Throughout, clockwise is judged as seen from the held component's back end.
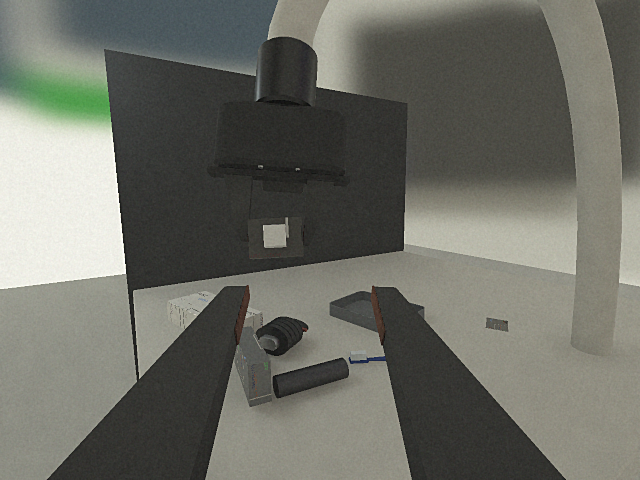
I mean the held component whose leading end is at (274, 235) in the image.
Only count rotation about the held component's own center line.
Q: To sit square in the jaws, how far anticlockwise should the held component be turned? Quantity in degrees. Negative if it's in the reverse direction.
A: 7
